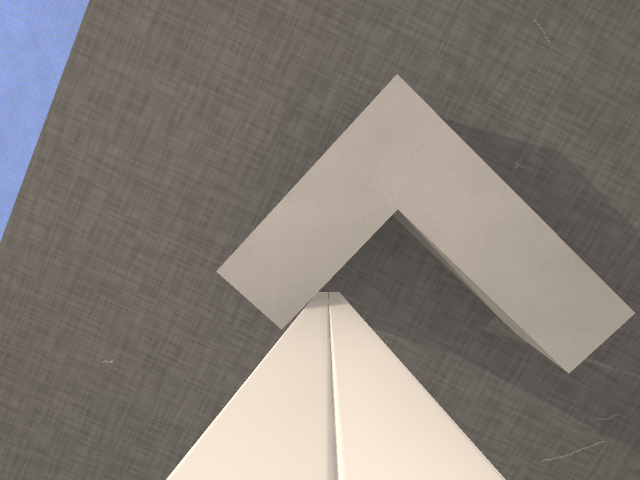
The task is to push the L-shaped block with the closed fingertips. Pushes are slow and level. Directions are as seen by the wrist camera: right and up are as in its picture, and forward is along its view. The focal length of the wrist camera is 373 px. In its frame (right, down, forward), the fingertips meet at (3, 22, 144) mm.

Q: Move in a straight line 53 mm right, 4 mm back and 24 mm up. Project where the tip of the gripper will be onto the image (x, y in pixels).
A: (467, 234)

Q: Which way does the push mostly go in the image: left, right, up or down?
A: right

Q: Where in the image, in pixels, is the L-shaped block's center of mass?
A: (413, 229)

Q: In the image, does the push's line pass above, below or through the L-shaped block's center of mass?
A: Below it

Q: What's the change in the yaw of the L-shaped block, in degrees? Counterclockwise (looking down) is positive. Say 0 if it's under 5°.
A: 15

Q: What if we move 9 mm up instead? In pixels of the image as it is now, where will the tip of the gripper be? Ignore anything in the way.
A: (328, 272)

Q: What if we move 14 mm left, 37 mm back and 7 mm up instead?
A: (283, 289)
